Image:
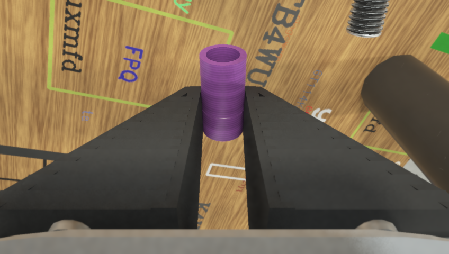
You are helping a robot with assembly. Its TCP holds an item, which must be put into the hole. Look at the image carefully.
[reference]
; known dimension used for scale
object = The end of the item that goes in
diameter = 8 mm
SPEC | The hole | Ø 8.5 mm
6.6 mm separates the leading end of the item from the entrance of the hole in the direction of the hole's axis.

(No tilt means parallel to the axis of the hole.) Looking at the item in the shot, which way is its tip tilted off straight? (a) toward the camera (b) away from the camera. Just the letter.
a

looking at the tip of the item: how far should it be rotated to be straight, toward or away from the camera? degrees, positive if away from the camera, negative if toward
+5.3°
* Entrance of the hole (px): [223, 54]
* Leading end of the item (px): [363, 32]
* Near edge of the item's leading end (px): [365, 37]
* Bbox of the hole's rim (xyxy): [206, 47, 239, 62]
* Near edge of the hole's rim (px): [219, 62]
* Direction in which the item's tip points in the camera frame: [0.00, 0.84, 0.54]
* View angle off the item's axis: 74.4°
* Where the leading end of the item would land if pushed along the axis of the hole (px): [356, 58]
